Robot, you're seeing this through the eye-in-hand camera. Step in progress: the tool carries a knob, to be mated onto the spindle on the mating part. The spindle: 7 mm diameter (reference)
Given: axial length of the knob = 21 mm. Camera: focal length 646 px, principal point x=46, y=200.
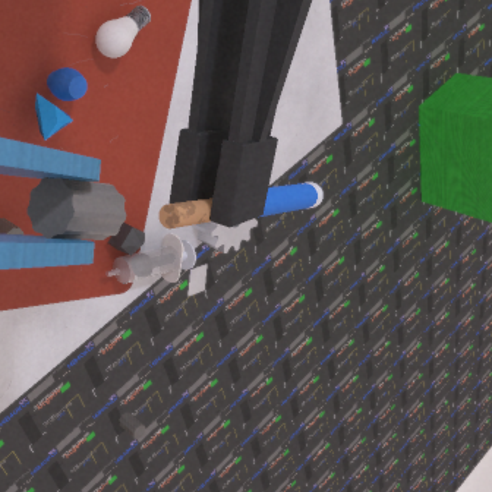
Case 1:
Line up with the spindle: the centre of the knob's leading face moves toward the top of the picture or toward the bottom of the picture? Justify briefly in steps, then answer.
Leading end at x=103, y=211, spindle at x=169, y=216
Gap along the axis ≈ 29.1 mm
Pushed straight on, it lands at x=169, y=203
Its miss has a component of 13.1 px toward the top of the picture
Scale that way ≈ 3.55 px/mm
Offset = 13.1 / 3.55 = 3.7 mm
Answer: Down

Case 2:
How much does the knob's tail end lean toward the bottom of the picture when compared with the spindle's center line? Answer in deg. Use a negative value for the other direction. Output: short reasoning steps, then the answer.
Leading end at x=103, y=211
20 mm back along its center line: x=51, y=207
If it were straight, that would be at x=47, y=218
The difference has a component of 10.4 px toward the top of the picture
At about 4.41 px/mm, that's 10.4 / 4.41 = 2.4 mm
Its tail end leans asin(2.4 / 20) = 7° that way, so its leading end points toward the bottom of the picture
Answer: -7

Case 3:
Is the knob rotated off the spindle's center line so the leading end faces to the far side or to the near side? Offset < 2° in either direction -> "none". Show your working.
If it were straight, the knob would be seen about 40° from end-on
It's seen about 36° from end-on
Its tail end leans 40 - 36 = 4° to the near side, so its leading end points to the far side
Answer: Far side
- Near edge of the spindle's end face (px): x=179, y=215
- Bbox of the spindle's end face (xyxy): [158, 204, 179, 228]
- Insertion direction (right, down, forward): [0.70, -0.07, 0.71]
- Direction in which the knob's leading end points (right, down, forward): [0.65, 0.06, 0.75]
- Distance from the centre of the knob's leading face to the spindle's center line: 3.7 mm
